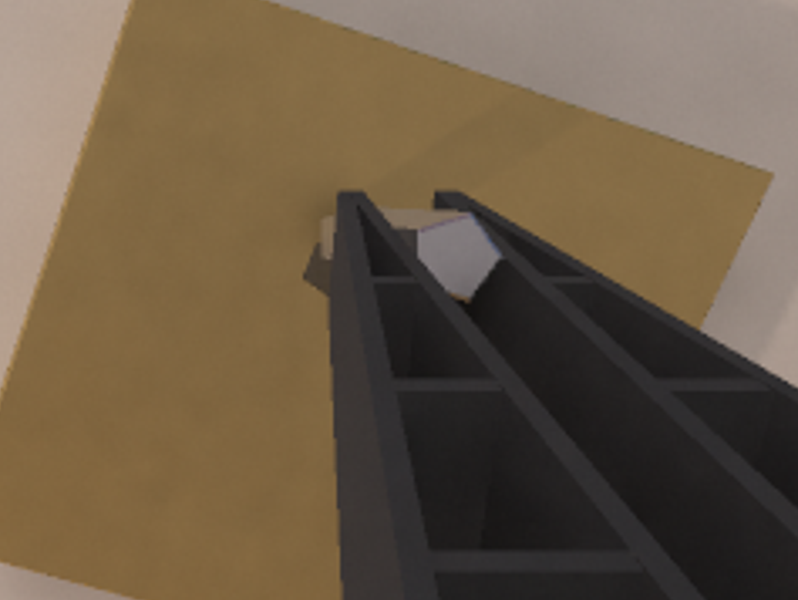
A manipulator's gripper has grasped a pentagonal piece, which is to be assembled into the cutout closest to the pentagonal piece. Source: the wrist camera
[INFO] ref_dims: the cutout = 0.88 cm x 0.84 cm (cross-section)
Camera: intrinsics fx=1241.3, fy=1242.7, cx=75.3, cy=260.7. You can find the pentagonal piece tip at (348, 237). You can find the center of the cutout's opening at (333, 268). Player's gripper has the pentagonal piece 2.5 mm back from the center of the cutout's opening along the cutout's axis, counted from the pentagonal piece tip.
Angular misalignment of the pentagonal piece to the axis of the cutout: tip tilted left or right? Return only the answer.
right
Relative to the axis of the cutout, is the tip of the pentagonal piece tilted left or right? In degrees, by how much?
4 deg right
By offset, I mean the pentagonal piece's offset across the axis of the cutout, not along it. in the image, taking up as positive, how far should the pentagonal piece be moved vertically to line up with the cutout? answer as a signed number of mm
-5.1 mm
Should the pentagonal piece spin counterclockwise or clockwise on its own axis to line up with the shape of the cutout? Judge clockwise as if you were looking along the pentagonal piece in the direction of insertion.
clockwise
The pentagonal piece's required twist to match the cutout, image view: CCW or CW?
CW
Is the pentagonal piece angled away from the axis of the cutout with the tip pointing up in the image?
no
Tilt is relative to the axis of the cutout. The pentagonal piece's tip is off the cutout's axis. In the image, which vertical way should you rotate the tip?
Up
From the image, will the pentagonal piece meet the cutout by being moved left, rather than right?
Yes
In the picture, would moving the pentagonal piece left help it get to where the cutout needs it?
Yes
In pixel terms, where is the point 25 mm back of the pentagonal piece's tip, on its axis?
(388, 245)
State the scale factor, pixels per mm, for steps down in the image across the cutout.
6.8
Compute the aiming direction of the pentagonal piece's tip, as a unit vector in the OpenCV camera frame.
[0.03, -0.05, 1.00]
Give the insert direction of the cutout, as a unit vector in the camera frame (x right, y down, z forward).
[-0.04, -0.27, 0.96]
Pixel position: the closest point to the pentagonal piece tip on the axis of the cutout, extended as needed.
(337, 273)
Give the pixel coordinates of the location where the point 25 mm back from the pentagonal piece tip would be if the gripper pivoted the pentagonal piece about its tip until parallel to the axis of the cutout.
(401, 290)
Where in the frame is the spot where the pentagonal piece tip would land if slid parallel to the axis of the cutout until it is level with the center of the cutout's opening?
(343, 233)
